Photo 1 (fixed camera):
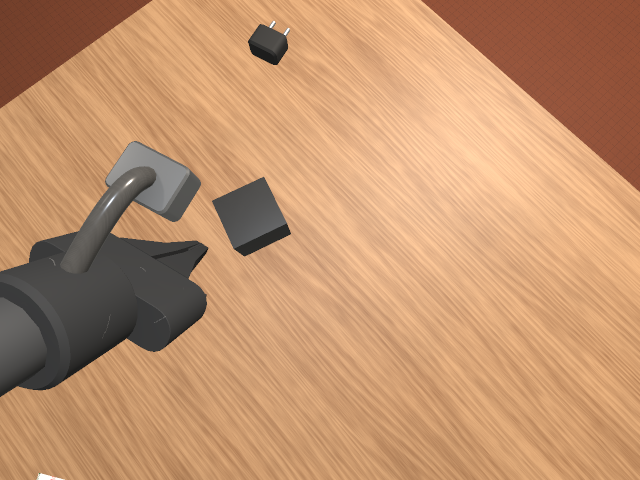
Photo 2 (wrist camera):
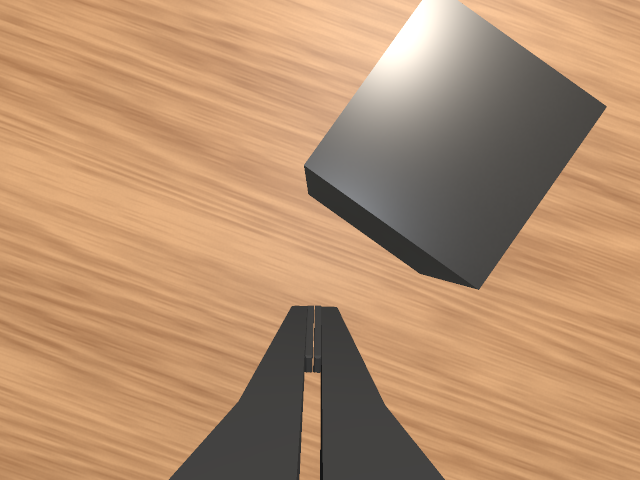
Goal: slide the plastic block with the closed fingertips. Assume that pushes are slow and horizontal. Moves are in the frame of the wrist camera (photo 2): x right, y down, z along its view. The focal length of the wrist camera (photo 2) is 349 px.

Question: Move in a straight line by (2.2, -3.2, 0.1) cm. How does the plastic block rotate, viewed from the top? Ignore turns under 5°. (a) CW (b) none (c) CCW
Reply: b

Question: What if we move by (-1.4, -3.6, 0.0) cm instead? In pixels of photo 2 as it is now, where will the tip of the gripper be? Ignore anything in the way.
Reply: (269, 200)

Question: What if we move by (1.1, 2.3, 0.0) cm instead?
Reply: (348, 383)

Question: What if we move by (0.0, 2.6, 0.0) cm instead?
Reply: (314, 391)

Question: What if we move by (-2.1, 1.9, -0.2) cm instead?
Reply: (247, 373)

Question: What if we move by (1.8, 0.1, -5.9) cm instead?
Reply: (425, 396)

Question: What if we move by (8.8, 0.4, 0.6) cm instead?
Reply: (572, 321)
